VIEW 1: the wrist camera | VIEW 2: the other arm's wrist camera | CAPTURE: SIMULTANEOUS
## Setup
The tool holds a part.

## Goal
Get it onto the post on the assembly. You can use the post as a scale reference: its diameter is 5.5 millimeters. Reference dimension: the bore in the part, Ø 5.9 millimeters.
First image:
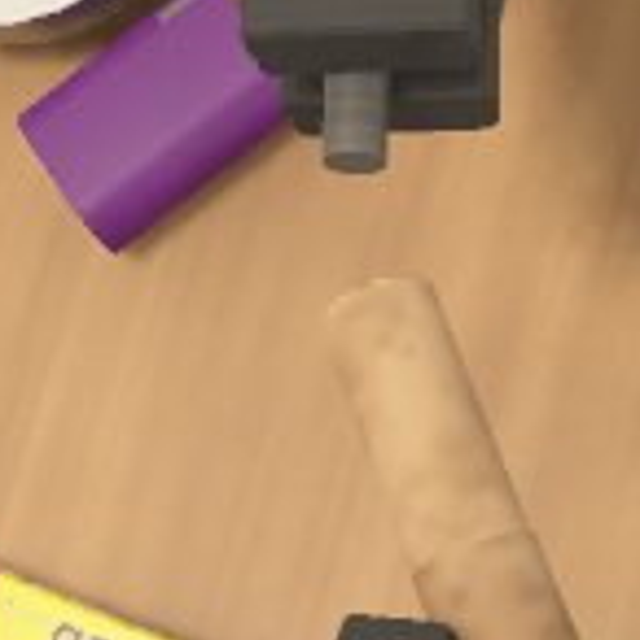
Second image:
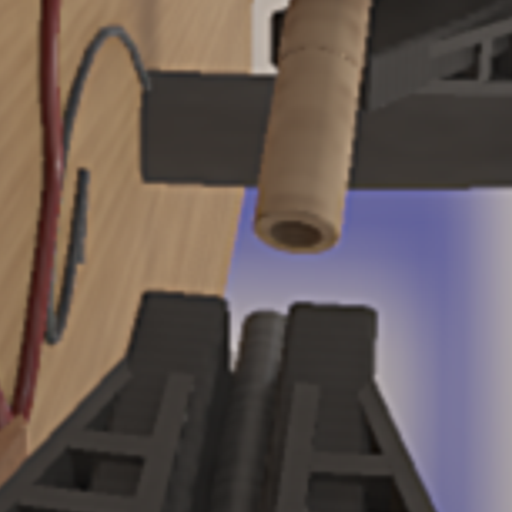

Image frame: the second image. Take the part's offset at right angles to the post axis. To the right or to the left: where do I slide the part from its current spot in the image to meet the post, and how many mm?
To the left, 1.4 mm
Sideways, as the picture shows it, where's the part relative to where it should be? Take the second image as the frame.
Too far right
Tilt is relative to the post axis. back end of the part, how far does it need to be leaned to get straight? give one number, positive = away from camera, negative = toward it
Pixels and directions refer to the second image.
+20°
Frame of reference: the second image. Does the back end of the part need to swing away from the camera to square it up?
Yes
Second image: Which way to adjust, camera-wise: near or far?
Far.
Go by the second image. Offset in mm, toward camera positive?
2.5 mm
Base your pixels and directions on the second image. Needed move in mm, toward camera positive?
-2.5 mm
